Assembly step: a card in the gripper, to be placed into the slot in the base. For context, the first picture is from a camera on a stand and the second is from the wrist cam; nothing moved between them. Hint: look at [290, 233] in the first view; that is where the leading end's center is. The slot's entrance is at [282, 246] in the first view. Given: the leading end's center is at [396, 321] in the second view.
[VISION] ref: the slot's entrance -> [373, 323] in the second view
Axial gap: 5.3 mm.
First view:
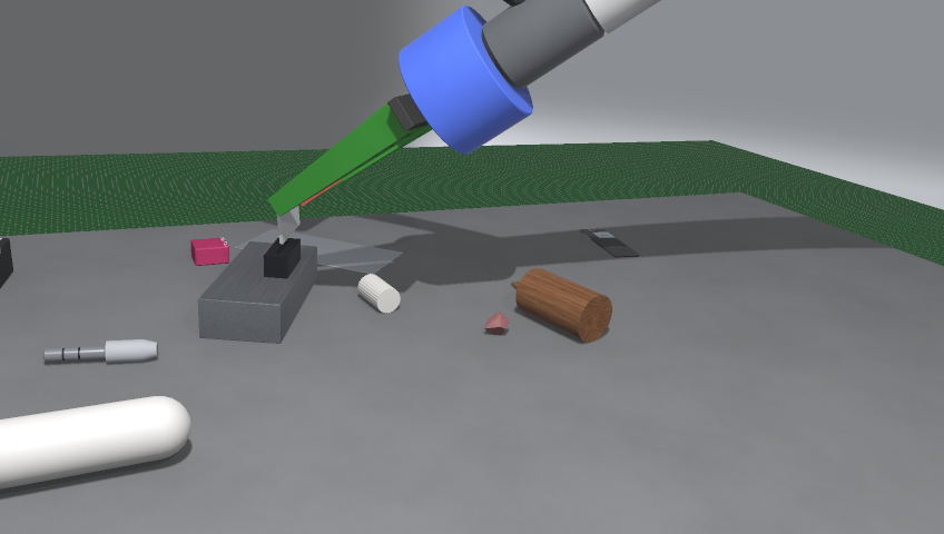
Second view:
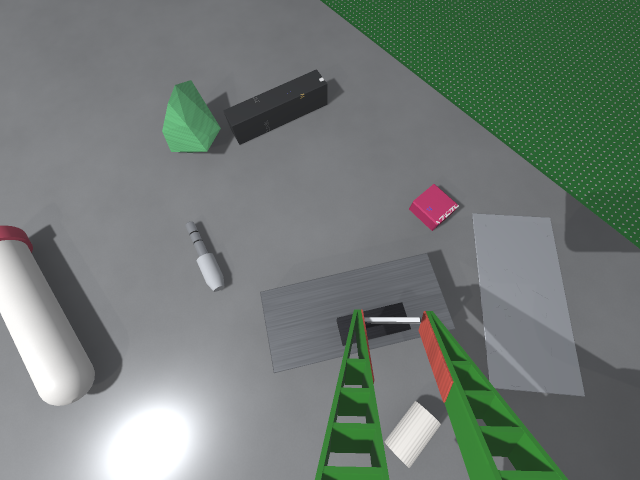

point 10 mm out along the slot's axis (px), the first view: [282, 231]
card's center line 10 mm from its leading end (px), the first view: [288, 220]
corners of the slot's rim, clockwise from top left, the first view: [285, 240], [289, 241], [280, 253], [275, 253]
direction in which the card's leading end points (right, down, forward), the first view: [-0.06, 0.80, 0.60]
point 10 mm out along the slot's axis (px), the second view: [376, 321]
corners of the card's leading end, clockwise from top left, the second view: [373, 319], [421, 319], [421, 323], [373, 323]
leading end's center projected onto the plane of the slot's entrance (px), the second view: [394, 322]
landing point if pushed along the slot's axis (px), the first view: [290, 241]

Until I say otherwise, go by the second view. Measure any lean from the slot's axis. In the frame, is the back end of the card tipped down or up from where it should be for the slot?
down

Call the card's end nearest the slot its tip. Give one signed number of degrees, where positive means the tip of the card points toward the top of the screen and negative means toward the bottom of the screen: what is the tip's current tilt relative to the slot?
4

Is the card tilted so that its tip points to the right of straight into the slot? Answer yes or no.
yes

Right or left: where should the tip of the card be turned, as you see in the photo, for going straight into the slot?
left

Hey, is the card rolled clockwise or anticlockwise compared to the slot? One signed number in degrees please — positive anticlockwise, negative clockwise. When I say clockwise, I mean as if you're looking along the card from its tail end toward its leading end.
-14

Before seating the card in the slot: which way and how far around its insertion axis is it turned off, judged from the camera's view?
clockwise 14°

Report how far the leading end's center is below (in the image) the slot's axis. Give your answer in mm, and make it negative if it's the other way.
-0.4

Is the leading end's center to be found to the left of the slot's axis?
no
